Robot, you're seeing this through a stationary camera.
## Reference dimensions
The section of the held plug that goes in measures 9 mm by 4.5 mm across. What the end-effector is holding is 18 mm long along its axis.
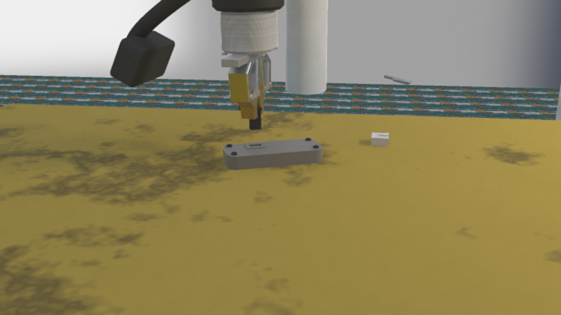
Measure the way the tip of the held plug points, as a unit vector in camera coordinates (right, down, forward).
[0.00, 0.95, 0.33]
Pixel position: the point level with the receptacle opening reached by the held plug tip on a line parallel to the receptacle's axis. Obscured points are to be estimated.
(255, 140)
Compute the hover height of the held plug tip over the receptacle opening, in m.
0.0097 m
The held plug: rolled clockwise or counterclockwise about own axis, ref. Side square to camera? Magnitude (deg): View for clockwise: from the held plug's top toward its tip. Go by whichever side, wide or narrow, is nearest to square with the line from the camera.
Hard to tell from this view: probably between 13.0° clockwise and 30.0° counterclockwise. A closer look or another angle would help.
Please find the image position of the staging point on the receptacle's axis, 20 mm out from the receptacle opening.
(255, 120)
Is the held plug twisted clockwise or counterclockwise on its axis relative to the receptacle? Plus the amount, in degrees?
Can't tell exactly from this view: probably between 29.0° clockwise and 13.0° counterclockwise. A closer look or another angle would help.
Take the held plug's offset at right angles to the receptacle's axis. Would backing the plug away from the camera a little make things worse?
Yes
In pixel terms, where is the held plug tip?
(255, 129)
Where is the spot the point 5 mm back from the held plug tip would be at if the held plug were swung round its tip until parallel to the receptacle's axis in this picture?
(255, 123)
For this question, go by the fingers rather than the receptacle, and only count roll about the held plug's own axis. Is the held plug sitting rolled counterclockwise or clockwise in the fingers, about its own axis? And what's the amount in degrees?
Can't tell exactly from this view: somewhere between 22.0° counterclockwise and 65.0° counterclockwise. I'd look again from closer, or from another side.
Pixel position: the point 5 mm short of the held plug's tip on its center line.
(255, 123)
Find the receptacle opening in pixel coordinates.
(255, 145)
